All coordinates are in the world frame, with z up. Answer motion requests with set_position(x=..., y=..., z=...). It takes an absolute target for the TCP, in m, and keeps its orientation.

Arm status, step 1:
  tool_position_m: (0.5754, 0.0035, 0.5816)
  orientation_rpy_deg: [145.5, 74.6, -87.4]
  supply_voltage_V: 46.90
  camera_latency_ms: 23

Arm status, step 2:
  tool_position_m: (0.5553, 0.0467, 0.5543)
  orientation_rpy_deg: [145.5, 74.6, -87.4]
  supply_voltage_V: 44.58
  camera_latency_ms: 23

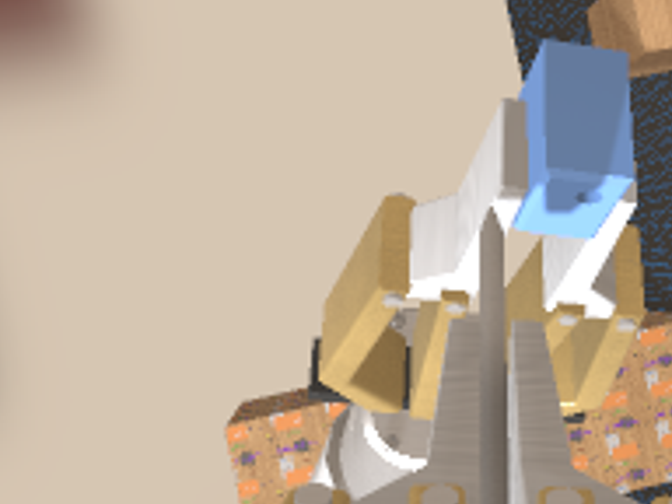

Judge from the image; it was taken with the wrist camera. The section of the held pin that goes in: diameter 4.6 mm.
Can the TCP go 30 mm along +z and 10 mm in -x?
set_position(x=0.5453, y=0.0467, z=0.5843)
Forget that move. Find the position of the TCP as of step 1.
(0.5754, 0.0035, 0.5816)
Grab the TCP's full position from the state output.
(0.5553, 0.0467, 0.5543)
